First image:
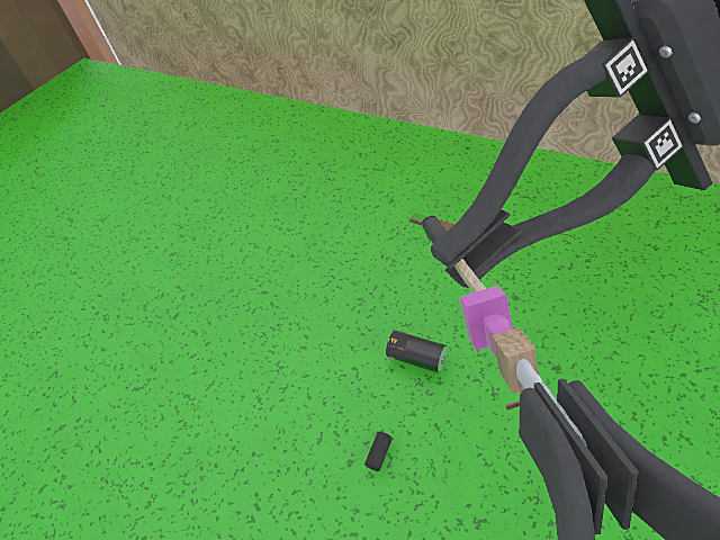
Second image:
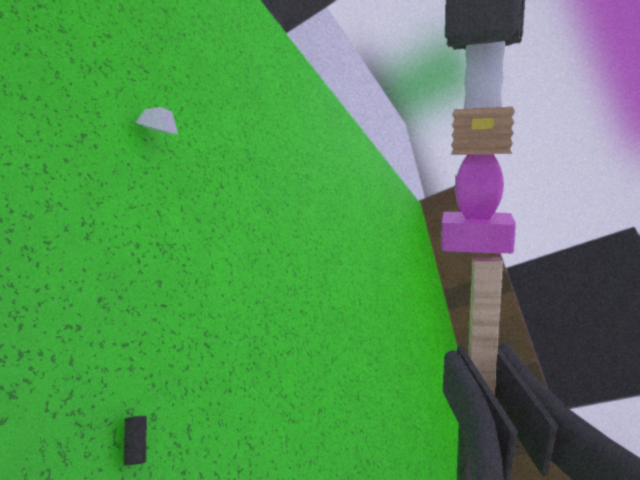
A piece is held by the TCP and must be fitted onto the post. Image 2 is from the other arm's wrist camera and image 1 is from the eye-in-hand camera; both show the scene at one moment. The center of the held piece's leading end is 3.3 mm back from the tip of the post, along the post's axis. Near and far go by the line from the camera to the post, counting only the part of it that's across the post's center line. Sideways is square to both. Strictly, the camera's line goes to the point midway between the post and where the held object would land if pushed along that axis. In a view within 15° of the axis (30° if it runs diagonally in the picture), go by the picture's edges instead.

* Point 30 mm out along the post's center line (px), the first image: [515, 340]
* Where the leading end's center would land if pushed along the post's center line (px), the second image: [475, 256]

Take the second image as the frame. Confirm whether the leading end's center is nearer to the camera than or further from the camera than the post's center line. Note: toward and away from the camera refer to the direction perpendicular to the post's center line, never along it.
Further

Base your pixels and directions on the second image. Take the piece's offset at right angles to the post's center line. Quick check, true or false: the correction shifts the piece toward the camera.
True
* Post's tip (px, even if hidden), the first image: [485, 299]

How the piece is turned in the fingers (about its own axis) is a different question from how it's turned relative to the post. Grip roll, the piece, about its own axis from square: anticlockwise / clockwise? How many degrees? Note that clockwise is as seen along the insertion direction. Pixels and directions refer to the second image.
10° anticlockwise
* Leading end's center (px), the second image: [476, 245]
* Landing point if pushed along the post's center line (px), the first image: [480, 308]

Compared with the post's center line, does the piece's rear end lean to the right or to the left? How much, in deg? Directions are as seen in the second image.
0°
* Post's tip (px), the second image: [487, 259]
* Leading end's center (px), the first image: [483, 312]
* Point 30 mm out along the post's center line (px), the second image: [492, 154]
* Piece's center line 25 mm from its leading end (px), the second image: [480, 160]

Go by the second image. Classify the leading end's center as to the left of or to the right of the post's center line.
Left
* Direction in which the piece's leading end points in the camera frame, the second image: [0.04, 0.97, 0.26]
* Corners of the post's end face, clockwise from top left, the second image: [471, 257], [500, 257], [503, 261], [474, 261]

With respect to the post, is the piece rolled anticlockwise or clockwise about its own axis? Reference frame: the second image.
Clockwise
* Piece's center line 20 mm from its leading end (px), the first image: [502, 339]
